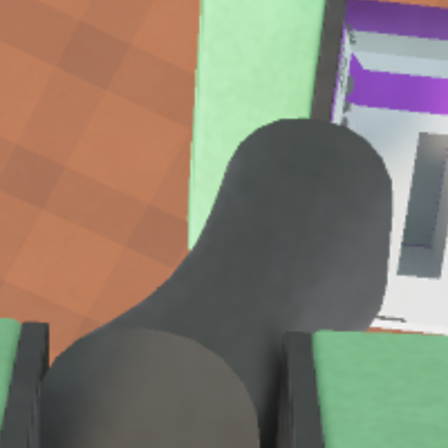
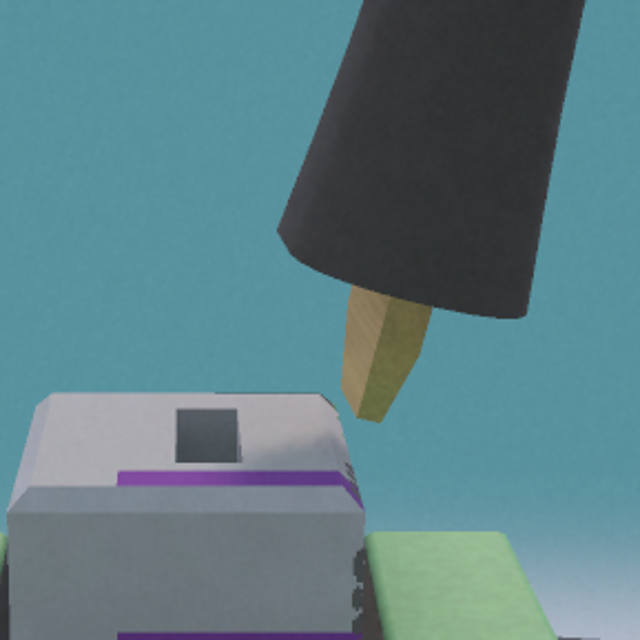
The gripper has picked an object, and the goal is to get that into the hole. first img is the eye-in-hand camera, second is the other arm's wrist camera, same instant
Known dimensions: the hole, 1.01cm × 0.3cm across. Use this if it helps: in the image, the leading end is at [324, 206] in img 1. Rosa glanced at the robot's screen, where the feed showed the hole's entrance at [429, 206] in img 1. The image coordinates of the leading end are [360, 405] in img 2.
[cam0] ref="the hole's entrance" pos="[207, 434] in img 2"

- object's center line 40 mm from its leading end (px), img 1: [175, 432]
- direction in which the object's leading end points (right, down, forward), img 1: [0.26, -0.36, 0.89]
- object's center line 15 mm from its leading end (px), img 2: [449, 88]
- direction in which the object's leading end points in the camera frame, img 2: [-0.24, 0.92, 0.32]
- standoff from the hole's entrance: 1.3 mm
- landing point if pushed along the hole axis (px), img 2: [359, 432]
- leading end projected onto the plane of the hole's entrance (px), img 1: [323, 200]
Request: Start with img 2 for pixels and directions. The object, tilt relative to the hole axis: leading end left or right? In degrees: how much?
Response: left, 14°
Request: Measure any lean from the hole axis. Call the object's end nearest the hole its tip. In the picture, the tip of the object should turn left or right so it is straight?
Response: right
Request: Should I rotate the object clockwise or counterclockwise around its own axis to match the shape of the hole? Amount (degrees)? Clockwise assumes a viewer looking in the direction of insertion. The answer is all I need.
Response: clockwise, 4°
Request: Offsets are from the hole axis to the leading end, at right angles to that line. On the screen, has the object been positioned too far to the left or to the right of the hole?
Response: It has been positioned too far to the right.
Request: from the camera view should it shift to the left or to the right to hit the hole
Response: to the left
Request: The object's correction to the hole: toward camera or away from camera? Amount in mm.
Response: Toward camera, 0.7 mm.
